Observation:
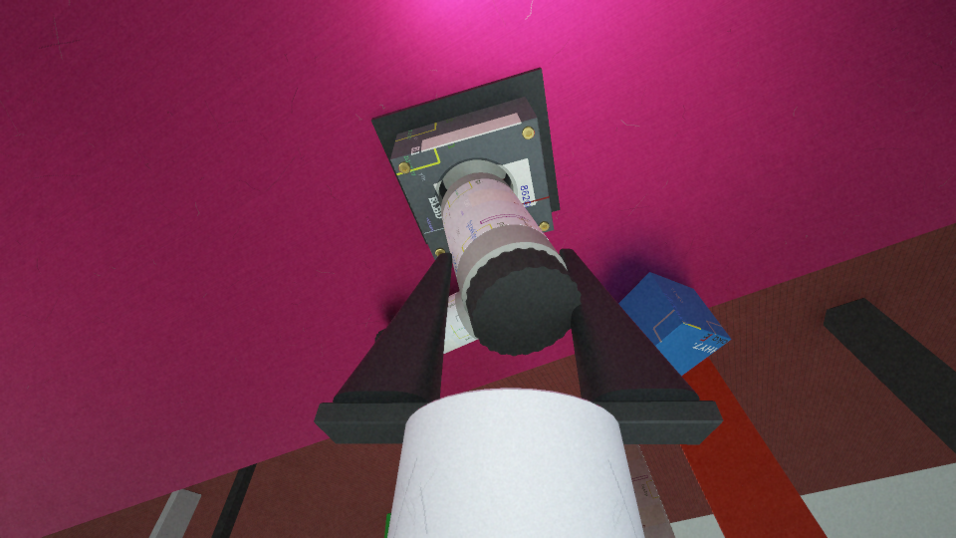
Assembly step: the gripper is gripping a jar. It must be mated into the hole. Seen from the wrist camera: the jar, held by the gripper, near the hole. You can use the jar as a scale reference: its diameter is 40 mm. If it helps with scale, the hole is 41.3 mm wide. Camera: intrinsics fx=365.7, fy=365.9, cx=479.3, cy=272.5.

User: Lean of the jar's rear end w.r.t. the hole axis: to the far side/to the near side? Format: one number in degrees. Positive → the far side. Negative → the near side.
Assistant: -6
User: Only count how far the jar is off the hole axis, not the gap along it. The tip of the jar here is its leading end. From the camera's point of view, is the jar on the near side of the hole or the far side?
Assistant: The far side.
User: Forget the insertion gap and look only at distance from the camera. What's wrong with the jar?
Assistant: Too far from the camera.
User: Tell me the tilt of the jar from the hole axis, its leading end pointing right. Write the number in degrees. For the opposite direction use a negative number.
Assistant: -8
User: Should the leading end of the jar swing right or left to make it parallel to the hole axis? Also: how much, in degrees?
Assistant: 8° right
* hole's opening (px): [476, 197]
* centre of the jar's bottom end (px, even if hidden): [477, 208]
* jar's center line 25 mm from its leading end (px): [487, 228]
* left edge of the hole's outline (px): [439, 202]
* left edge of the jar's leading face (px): [444, 214]
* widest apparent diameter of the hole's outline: 76 px
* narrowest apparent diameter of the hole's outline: 67 px
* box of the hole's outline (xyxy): [438, 161, 514, 229]
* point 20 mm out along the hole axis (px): [479, 217]
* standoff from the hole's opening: 6.3 mm
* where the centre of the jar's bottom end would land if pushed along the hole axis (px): [477, 202]
